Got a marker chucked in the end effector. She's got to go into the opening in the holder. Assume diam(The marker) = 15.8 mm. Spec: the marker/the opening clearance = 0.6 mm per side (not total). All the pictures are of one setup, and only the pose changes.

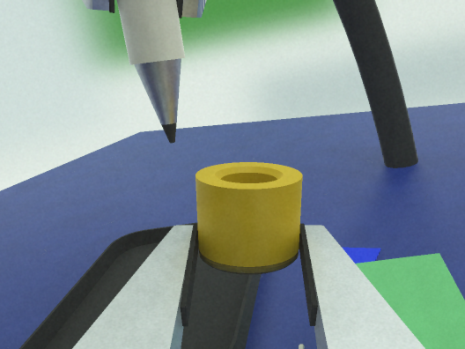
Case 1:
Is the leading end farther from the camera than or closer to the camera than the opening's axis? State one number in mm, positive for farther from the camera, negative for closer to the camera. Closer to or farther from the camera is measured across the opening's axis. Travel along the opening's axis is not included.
10.8
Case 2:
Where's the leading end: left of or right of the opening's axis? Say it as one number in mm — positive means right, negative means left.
-22.5
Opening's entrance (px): (249, 174)
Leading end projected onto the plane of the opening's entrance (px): (173, 166)
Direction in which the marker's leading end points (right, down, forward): [0.12, 0.91, 0.40]

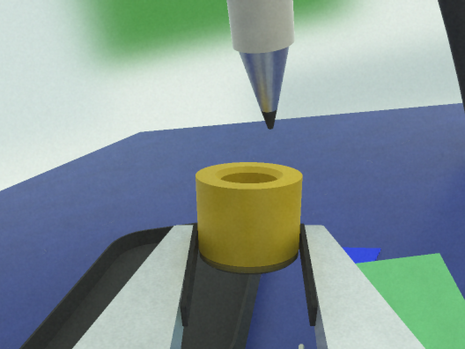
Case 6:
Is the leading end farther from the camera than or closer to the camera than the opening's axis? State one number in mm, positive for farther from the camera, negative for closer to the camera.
0.6
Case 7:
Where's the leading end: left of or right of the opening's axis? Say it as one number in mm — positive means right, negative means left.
6.0
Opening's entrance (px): (249, 174)
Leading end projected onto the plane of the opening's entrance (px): (269, 174)
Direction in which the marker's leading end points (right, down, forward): [0.10, 0.76, 0.64]

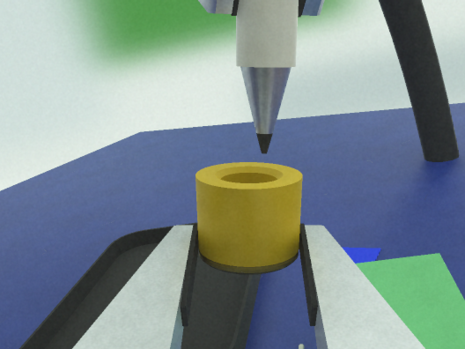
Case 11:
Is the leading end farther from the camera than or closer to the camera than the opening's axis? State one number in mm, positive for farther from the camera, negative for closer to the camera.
-2.0
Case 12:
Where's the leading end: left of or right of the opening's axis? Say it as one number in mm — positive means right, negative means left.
4.3
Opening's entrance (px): (249, 174)
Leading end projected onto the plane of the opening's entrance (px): (263, 176)
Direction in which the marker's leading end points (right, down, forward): [-0.01, 0.91, 0.41]

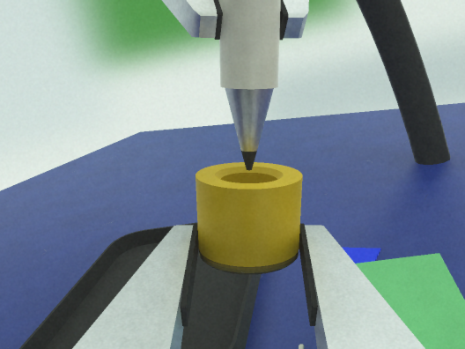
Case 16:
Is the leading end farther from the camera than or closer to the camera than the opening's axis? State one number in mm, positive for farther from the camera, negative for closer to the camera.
0.0
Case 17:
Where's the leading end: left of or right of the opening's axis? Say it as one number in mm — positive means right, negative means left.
0.0
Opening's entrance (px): (249, 174)
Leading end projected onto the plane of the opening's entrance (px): (249, 174)
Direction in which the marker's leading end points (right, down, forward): [-0.01, 0.91, 0.42]

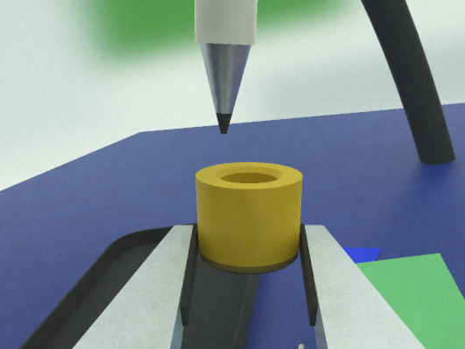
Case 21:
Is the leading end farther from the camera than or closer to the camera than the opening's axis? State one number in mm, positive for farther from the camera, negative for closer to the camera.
-1.3
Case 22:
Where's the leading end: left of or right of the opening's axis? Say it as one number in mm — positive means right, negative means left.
-7.2
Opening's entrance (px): (249, 174)
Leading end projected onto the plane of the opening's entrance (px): (224, 175)
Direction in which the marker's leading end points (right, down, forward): [-0.04, 0.91, 0.41]

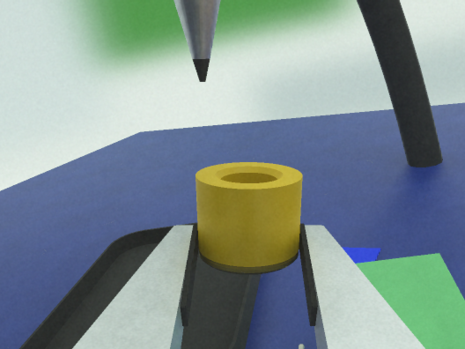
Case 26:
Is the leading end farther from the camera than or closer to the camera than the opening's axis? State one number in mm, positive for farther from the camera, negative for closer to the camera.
-0.8
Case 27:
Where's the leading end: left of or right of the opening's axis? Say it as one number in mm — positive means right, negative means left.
-12.6
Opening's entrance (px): (249, 174)
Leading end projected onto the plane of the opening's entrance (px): (206, 175)
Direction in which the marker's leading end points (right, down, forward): [0.03, 0.91, 0.42]

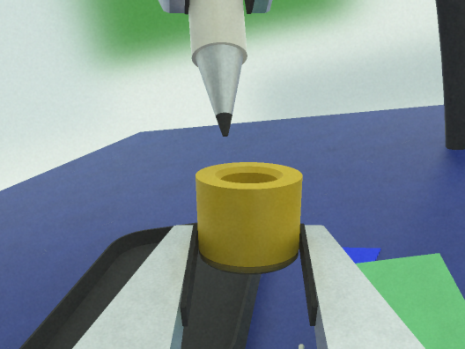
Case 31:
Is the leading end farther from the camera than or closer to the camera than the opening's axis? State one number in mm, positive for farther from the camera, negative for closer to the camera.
-2.4
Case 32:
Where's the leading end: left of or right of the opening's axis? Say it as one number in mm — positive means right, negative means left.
-6.7
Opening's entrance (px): (249, 174)
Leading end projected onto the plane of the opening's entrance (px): (226, 176)
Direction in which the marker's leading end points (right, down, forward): [0.08, 0.99, -0.10]

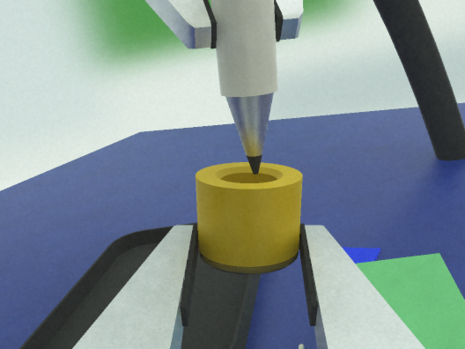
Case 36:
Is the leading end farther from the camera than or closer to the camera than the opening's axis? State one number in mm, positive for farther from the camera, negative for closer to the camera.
0.1
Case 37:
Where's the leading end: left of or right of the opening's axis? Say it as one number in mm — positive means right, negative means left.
2.0
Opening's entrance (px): (249, 174)
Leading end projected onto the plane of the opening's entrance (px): (255, 174)
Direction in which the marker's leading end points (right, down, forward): [0.08, 0.88, 0.47]
